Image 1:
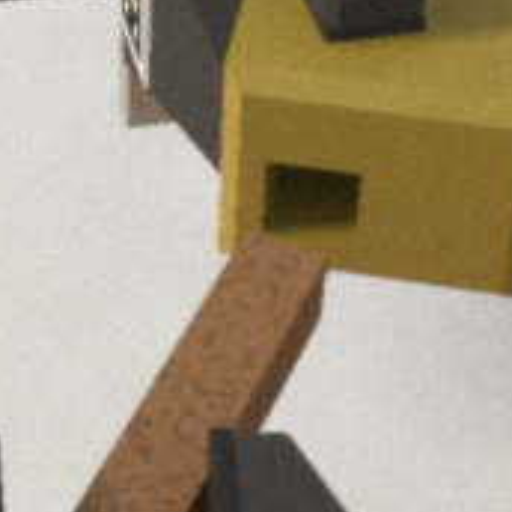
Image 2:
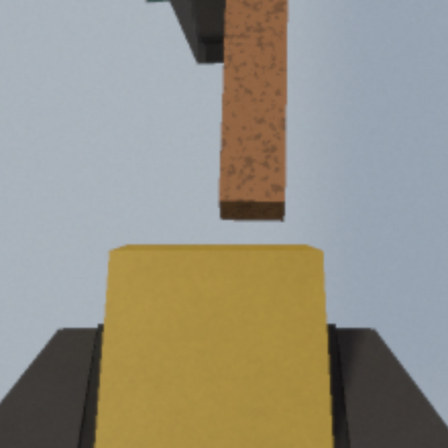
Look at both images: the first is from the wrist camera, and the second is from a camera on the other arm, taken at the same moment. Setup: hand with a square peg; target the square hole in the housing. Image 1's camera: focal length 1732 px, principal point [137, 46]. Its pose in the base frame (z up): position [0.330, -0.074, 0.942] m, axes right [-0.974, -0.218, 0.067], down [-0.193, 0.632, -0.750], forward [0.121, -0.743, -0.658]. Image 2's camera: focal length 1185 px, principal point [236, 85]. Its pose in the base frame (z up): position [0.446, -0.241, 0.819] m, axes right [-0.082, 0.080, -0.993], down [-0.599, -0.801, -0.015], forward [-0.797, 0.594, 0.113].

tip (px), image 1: [284, 273]
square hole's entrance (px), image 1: [310, 204]
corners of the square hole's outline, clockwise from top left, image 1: [265, 161], [361, 174], [354, 246], [261, 233]
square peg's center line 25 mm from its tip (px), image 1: [160, 490]
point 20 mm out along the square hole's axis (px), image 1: [276, 369]
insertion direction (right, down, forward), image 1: [0.21, -0.57, 0.79]
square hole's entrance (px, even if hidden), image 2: [235, 273]
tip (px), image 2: [252, 211]
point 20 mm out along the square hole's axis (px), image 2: [235, 123]
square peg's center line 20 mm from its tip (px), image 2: [256, 49]
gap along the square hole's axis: 7.2 mm
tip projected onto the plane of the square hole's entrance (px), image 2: [252, 268]
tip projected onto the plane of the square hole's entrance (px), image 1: [296, 218]
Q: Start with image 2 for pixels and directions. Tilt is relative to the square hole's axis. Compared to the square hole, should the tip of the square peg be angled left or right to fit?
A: Right.
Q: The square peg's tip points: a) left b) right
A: a
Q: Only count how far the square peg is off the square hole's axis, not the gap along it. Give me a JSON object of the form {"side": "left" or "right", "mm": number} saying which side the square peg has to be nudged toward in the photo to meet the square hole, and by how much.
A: {"side": "left", "mm": 1.9}
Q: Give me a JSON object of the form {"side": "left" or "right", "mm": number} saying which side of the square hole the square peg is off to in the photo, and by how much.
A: {"side": "right", "mm": 1.9}
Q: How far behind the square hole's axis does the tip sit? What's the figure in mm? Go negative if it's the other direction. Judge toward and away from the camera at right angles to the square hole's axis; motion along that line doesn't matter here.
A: -1.1
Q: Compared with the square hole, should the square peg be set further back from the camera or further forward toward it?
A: Further back
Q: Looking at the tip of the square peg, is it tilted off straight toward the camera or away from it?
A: Away
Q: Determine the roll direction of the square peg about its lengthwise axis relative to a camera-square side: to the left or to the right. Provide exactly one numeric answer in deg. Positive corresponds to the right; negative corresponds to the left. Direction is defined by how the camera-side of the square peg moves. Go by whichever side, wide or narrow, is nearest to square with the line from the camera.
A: -1
